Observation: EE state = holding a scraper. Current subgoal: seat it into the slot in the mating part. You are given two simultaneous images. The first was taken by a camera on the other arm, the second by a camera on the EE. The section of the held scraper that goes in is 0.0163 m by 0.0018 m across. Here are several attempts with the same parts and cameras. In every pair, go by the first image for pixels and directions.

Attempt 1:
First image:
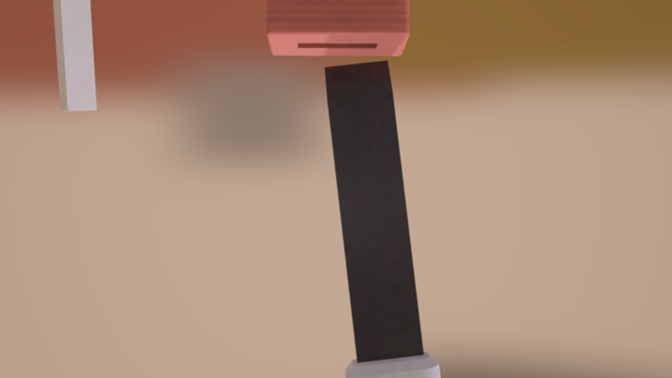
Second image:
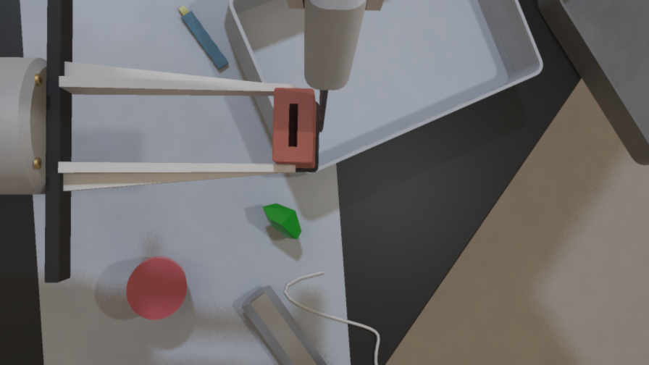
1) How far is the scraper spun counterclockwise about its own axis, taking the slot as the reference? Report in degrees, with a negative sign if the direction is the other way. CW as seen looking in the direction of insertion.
0
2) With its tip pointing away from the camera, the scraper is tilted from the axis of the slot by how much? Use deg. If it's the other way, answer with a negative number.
-2
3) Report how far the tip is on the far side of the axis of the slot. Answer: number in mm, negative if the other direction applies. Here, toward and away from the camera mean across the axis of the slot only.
11.7
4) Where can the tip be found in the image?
(356, 64)
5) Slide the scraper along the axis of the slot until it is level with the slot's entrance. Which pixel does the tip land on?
(356, 59)

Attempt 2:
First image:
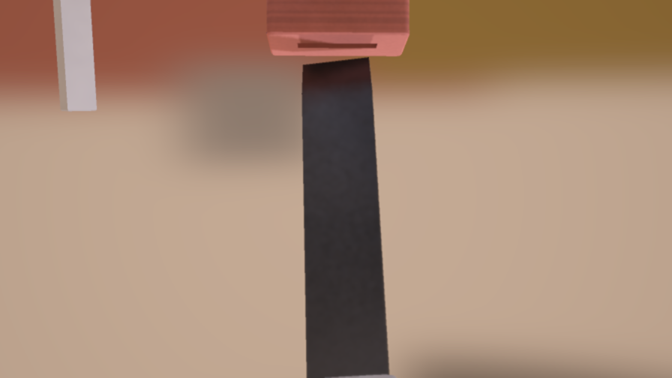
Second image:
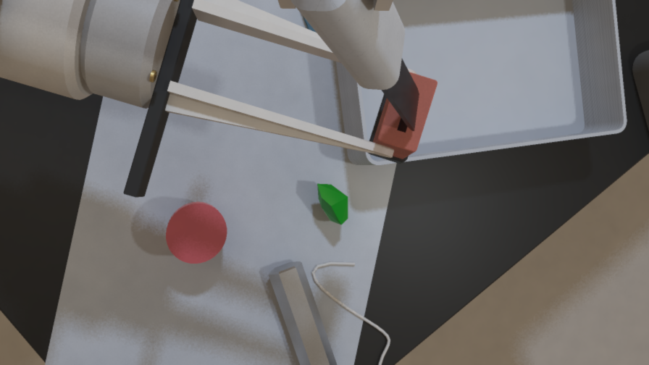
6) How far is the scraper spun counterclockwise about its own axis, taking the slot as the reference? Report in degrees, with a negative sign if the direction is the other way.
10
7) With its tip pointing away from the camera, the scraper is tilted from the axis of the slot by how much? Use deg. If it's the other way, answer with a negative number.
17
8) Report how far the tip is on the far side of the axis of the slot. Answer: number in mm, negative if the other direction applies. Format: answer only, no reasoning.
3.2
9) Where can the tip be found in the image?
(335, 61)
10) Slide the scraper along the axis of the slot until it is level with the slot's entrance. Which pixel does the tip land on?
(335, 49)

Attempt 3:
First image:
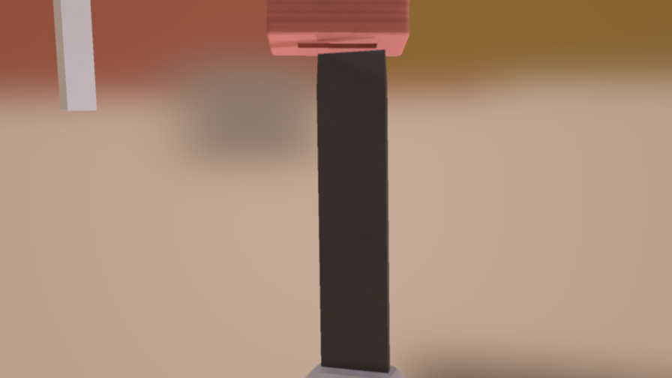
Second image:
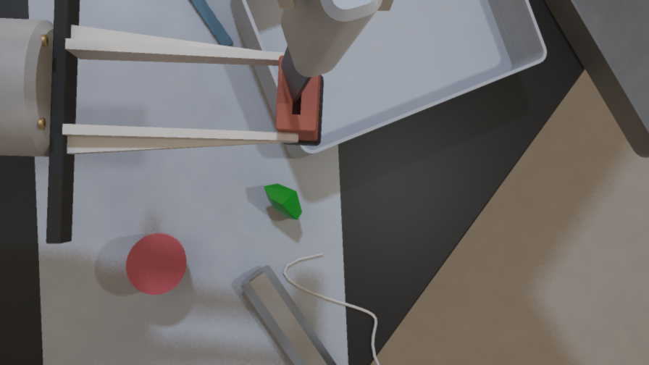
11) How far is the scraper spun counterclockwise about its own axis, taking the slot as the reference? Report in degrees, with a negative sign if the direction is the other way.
21
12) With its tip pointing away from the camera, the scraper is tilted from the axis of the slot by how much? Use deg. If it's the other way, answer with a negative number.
-9
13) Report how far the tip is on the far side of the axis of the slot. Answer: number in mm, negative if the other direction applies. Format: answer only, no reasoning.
-3.8
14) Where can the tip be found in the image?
(351, 51)
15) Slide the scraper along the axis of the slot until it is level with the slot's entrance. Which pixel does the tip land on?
(351, 40)

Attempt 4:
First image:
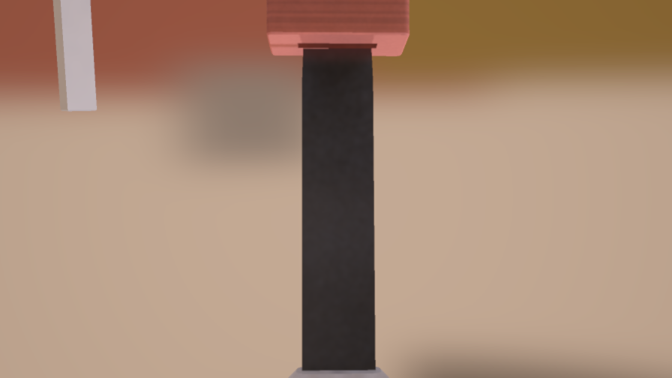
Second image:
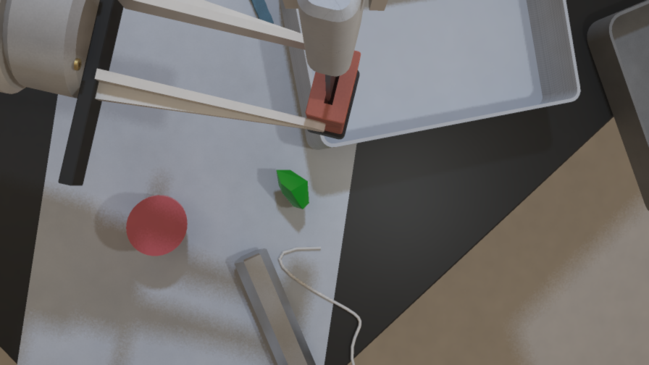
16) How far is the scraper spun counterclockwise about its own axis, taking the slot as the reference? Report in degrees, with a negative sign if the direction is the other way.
0
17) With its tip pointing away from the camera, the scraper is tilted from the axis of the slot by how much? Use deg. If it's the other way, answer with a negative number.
0
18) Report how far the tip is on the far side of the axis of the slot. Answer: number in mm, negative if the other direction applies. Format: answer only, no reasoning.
-0.2
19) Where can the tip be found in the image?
(337, 48)
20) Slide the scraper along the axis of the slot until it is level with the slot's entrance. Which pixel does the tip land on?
(337, 45)

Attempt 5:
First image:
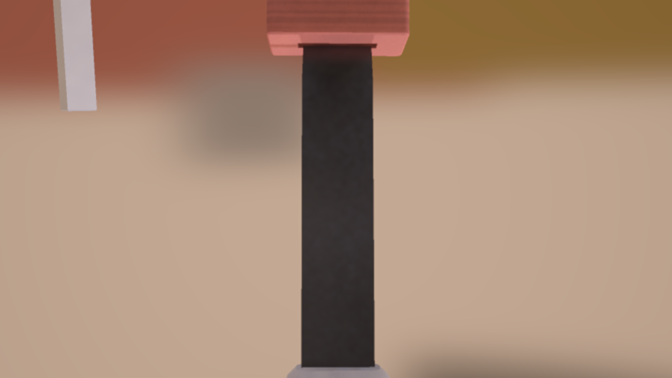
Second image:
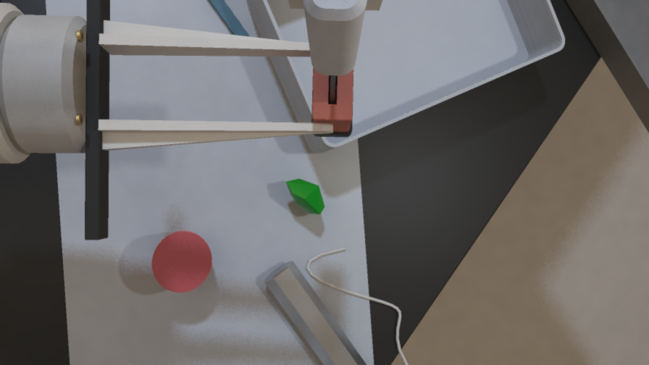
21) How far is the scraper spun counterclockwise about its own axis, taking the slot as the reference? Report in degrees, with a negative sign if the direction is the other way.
0
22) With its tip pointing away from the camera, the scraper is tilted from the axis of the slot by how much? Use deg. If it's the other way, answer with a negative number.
0
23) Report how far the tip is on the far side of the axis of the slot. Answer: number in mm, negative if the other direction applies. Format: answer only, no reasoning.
0.0
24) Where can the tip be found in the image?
(337, 46)
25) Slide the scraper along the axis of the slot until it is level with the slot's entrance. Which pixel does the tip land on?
(337, 45)

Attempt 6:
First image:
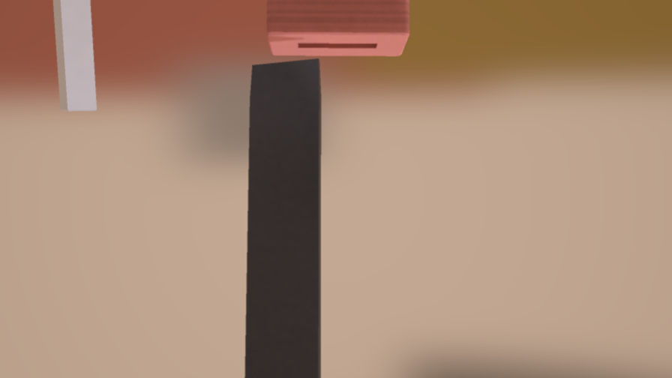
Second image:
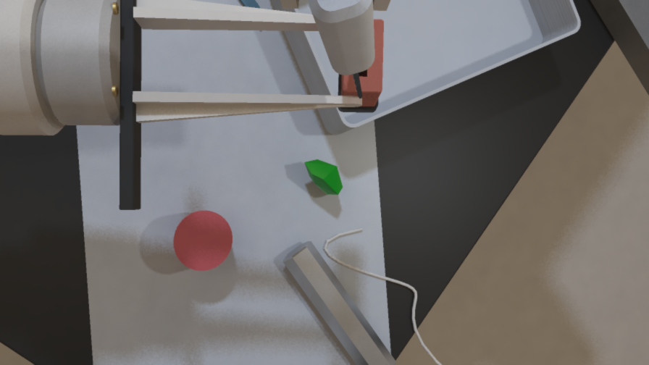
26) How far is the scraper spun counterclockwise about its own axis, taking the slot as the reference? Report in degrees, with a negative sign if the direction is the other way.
16
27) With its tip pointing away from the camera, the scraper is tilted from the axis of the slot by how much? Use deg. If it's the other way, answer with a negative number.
4
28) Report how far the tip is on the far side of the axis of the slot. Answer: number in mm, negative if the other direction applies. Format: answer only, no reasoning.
-2.9
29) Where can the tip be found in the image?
(285, 62)
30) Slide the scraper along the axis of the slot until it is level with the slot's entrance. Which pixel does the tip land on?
(285, 41)
